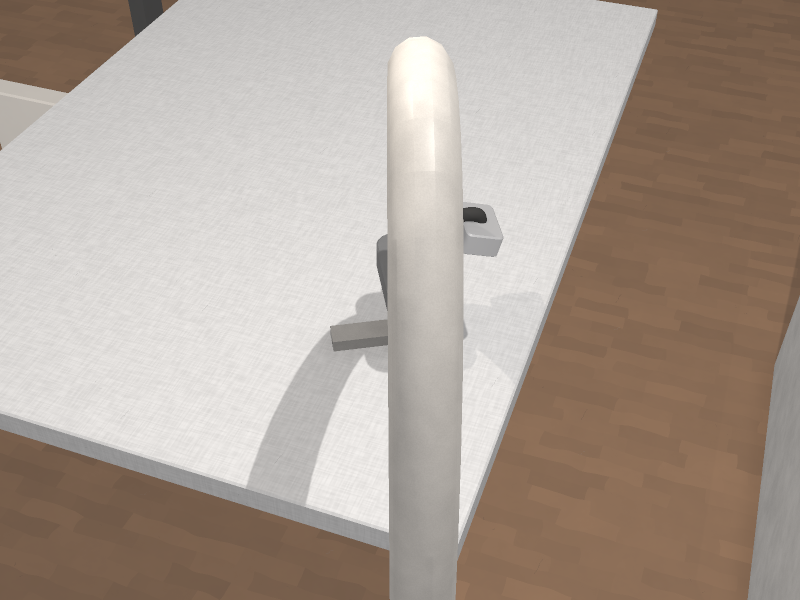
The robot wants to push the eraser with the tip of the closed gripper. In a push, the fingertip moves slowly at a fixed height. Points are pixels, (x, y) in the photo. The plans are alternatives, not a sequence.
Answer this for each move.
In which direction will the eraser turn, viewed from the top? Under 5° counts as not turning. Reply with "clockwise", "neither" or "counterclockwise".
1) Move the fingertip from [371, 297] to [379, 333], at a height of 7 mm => clockwise
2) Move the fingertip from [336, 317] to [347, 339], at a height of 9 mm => counterclockwise
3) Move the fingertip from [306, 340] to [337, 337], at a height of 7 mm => neither
